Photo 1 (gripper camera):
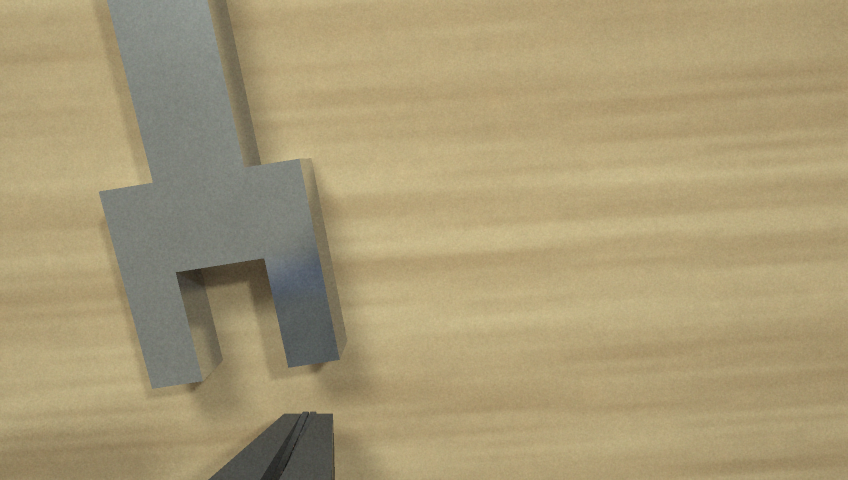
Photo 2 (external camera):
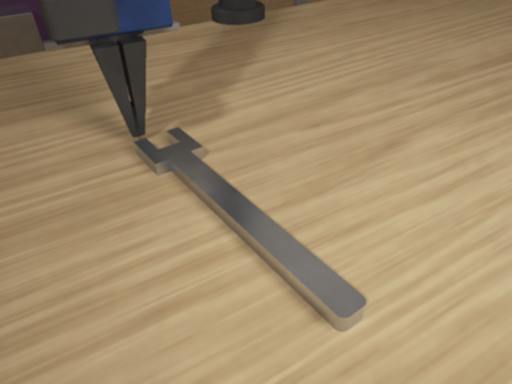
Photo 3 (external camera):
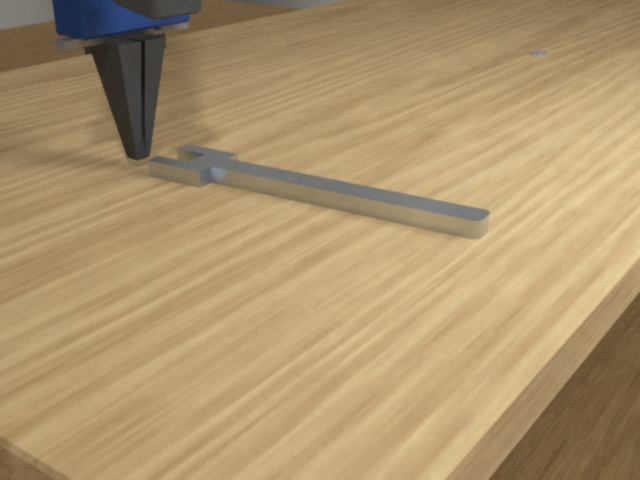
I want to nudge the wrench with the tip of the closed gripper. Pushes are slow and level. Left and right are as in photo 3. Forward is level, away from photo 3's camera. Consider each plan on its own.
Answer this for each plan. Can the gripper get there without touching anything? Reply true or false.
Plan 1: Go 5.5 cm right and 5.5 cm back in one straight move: false
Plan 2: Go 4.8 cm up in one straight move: true
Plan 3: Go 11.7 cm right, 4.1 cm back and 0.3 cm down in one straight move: false
